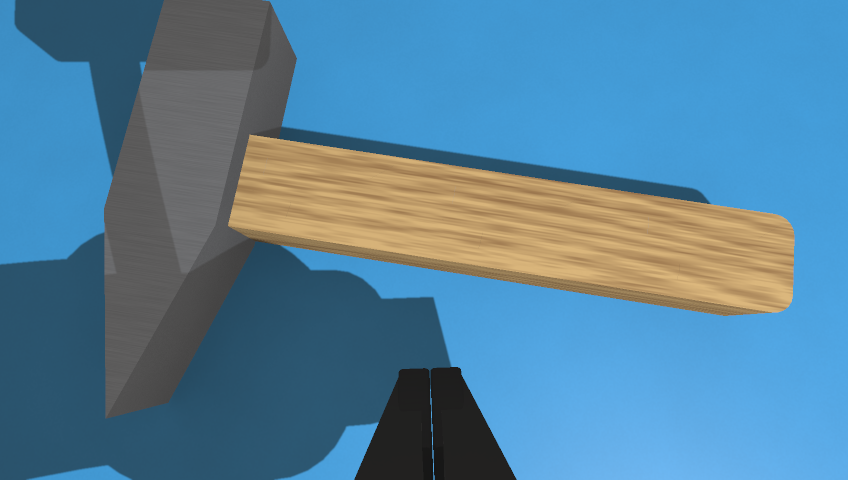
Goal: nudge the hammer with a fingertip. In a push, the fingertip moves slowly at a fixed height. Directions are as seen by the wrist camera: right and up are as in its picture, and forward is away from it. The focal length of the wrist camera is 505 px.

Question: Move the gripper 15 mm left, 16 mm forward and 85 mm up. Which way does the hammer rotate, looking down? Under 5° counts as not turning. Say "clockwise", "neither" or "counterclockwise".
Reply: counterclockwise

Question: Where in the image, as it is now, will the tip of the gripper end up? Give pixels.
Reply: (381, 93)

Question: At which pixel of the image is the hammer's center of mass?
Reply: (226, 171)

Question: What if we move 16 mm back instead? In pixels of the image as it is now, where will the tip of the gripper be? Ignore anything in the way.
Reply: (431, 408)

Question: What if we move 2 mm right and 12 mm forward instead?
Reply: (436, 376)

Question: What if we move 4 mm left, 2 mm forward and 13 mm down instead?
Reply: (414, 433)
